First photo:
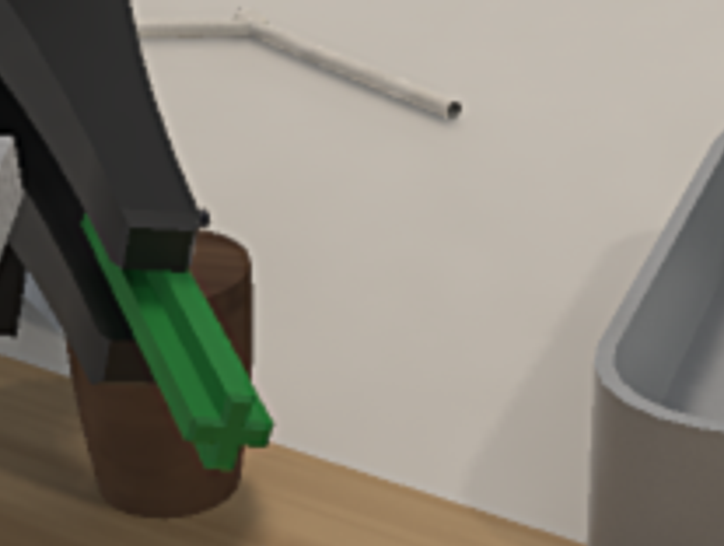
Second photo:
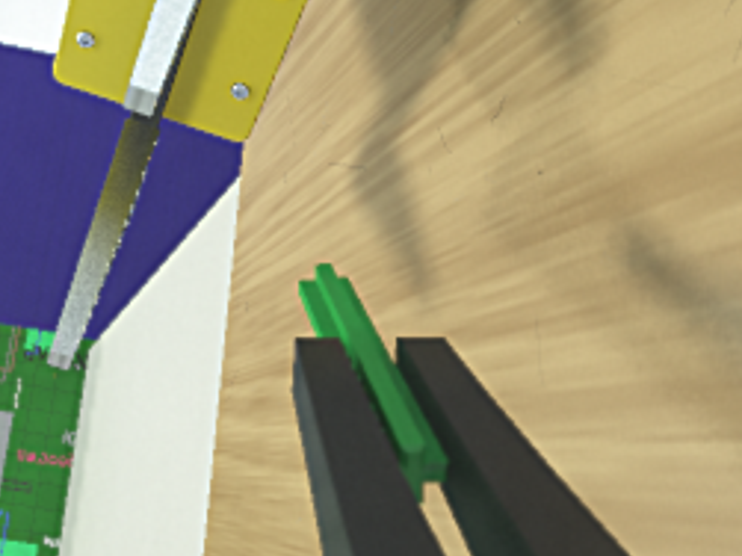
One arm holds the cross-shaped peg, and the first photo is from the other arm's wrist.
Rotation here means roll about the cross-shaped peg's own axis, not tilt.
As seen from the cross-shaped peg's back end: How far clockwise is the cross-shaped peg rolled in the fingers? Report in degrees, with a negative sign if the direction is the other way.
-5
